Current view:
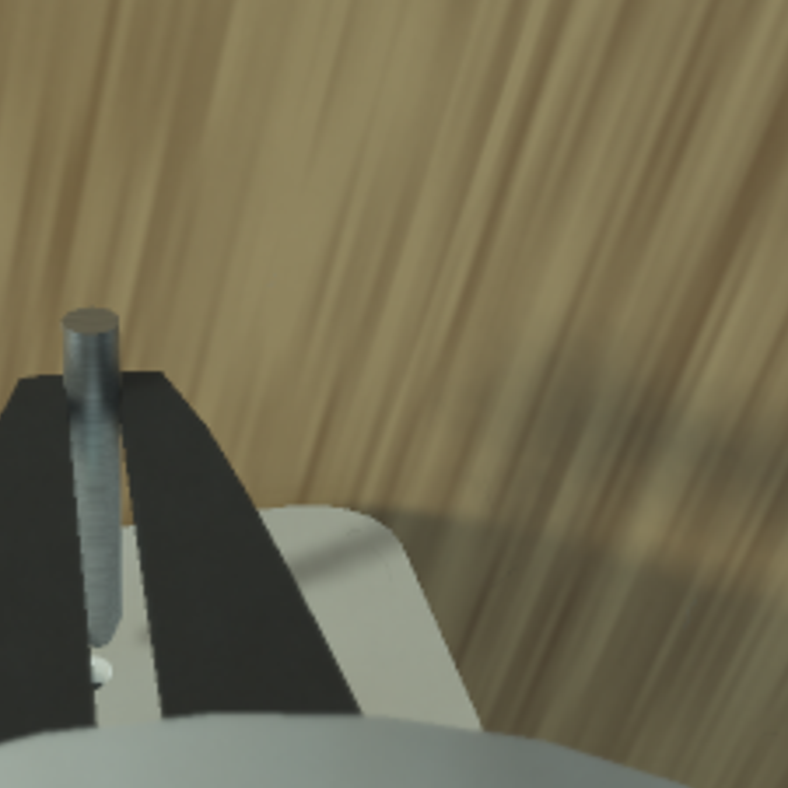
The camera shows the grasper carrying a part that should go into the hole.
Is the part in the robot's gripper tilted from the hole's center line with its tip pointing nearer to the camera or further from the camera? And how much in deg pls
3 deg further
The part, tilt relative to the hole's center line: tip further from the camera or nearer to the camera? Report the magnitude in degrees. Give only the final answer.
3 deg further
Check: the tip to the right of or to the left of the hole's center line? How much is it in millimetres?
2 mm right
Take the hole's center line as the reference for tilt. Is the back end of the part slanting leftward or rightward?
It slants rightward.
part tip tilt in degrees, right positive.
-5
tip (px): (97, 637)
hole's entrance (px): (81, 674)
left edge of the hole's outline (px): (54, 677)
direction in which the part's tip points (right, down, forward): [0.03, 0.84, 0.54]
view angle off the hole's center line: 52 deg
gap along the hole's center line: 3 mm
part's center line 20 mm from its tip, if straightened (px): (77, 488)
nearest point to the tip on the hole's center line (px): (78, 654)
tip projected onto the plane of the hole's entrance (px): (100, 657)
